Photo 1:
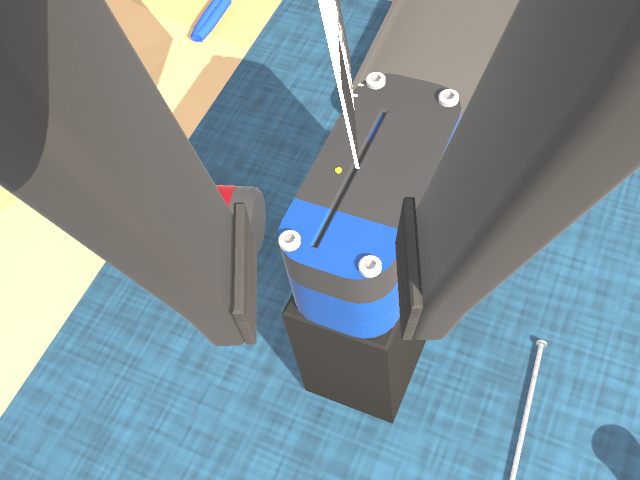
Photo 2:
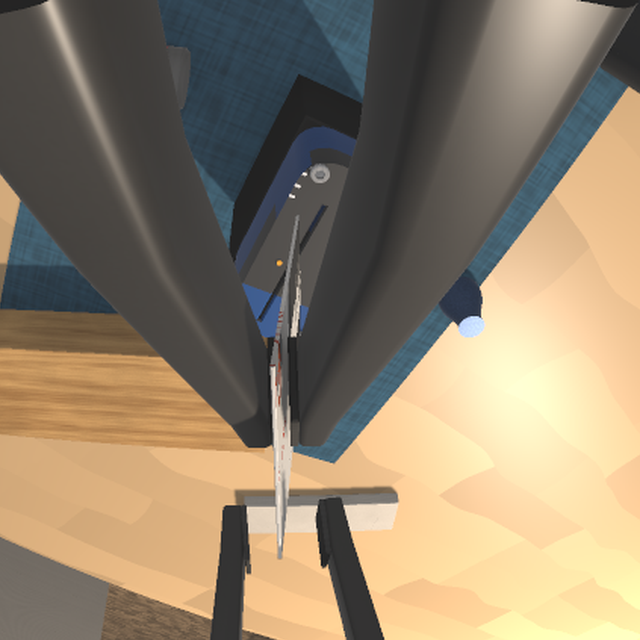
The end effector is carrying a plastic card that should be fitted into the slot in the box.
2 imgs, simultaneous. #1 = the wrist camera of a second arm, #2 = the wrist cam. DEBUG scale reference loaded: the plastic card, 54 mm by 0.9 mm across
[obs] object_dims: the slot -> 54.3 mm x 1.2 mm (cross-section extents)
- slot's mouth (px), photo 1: x=351, y=174
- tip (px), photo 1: x=352, y=105
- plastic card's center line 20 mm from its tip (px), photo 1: x=339, y=43
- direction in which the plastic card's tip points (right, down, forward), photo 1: [0.20, 0.67, 0.71]
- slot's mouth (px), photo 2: x=289, y=266
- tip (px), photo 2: x=298, y=294
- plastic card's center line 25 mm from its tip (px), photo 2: x=294, y=331
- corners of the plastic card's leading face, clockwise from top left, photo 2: x=296, y=219, x=299, y=219, x=300, y=360, x=298, y=360
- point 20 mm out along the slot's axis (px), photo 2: x=291, y=298
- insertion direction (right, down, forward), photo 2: [-0.01, -0.68, 0.74]
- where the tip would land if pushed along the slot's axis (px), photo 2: x=296, y=254
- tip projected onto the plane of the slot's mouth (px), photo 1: x=358, y=160
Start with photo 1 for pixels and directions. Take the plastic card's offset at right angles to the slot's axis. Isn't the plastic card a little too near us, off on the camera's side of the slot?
No
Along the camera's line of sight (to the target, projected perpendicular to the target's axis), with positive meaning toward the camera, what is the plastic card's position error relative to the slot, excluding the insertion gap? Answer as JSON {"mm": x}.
{"mm": -4.9}
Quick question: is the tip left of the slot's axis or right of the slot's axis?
right
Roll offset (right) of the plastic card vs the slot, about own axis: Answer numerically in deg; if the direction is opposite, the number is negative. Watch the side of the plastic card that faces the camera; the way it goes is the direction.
27
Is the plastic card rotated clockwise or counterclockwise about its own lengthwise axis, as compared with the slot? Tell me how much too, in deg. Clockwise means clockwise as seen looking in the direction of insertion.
27° counterclockwise
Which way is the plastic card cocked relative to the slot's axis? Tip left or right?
right
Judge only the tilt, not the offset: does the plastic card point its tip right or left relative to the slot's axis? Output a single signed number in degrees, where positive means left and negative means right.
-5
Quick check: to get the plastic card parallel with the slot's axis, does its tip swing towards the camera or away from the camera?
away
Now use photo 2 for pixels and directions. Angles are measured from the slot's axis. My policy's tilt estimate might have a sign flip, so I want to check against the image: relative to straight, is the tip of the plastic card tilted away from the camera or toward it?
The tip is tilted away from the camera.
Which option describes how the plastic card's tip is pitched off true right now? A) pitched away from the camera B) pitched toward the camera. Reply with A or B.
A
